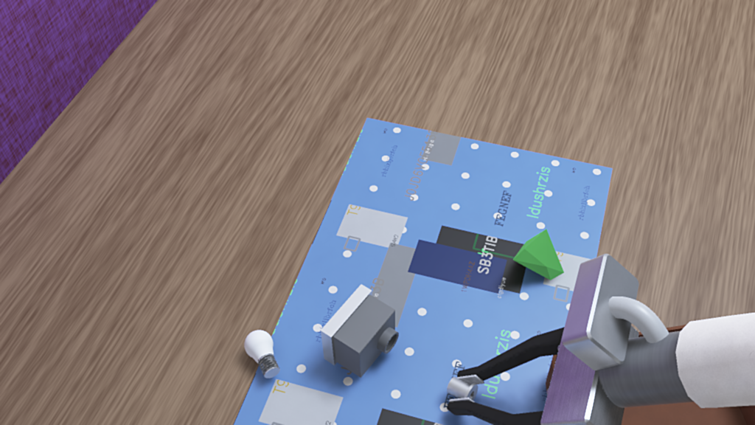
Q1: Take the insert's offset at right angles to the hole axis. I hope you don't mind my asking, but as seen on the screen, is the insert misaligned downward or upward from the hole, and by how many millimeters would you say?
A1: Downward, 3.1 mm
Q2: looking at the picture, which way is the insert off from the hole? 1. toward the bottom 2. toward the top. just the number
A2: 1
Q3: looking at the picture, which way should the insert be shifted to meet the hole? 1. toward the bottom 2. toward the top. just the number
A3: 2
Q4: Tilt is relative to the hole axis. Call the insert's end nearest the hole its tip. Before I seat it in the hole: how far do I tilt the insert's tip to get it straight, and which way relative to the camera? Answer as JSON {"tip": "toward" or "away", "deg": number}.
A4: {"tip": "toward", "deg": 8}
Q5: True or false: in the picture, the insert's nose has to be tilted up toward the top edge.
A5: True
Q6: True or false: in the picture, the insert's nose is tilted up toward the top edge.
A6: False
